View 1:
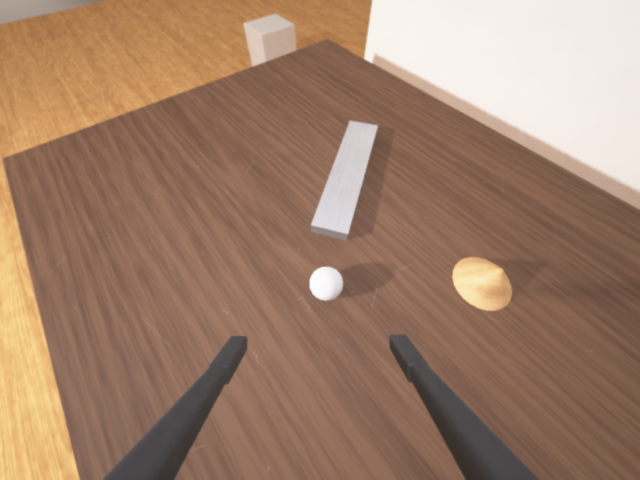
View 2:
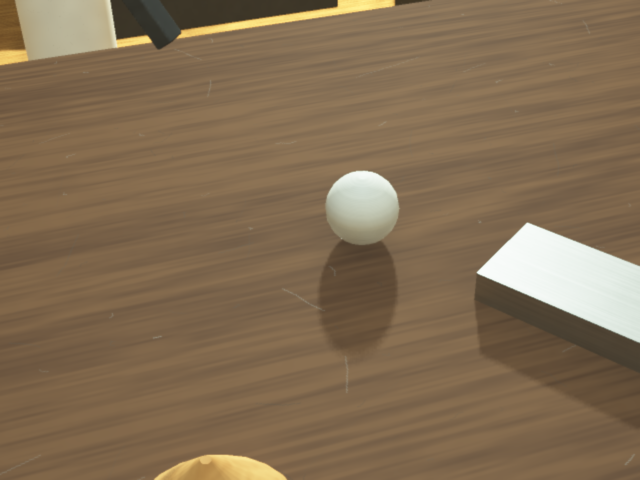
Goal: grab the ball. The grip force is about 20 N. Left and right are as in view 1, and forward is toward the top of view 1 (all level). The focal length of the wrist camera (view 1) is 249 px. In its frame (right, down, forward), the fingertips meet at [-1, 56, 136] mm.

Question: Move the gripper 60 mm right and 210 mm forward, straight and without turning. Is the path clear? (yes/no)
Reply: yes

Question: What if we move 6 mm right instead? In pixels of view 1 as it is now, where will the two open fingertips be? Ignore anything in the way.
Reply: [259, 342] and [400, 341]

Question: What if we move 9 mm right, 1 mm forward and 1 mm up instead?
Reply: [263, 341] and [405, 339]

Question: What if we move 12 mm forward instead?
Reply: [250, 319] and [386, 318]

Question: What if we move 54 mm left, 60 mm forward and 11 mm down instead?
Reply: [187, 253] and [297, 253]

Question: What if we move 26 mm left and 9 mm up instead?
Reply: [193, 340] and [343, 338]

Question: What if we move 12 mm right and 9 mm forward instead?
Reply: [271, 325] and [408, 324]
